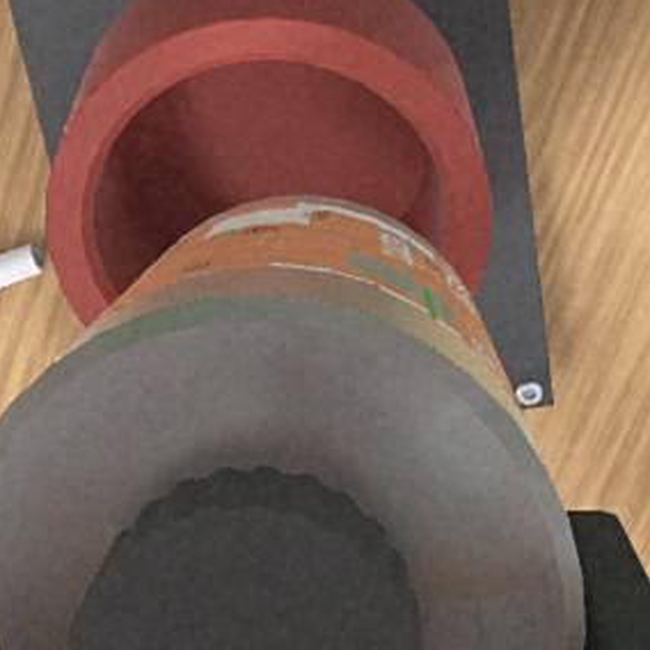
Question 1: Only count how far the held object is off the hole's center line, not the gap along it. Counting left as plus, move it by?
6.5 mm
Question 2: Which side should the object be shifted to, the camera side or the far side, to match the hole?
The camera side, 3.3 mm.
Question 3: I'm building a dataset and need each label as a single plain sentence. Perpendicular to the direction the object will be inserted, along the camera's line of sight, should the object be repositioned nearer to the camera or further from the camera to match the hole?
It should be repositioned nearer to the camera.
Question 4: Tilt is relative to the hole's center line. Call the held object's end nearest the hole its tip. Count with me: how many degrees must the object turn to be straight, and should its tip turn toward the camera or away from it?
21.1 degrees, toward the camera.
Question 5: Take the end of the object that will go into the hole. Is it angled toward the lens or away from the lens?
Away from the lens
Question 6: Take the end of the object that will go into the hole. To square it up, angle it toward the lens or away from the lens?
Toward the lens
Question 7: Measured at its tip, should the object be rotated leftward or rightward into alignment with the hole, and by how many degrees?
Leftward, 2.9°
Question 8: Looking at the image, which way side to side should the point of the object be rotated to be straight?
Left
